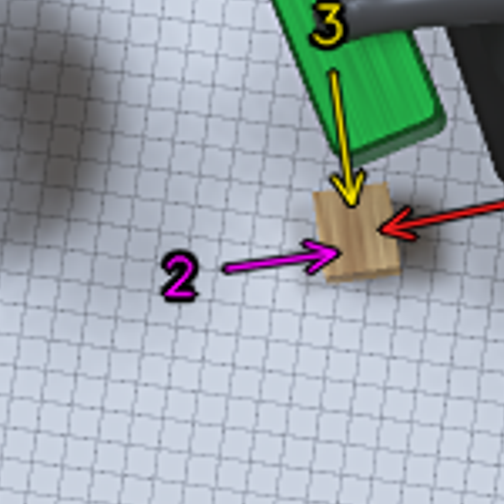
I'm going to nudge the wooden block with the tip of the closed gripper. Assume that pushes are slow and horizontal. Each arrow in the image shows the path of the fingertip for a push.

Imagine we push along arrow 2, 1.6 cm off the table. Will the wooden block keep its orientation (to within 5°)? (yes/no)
no
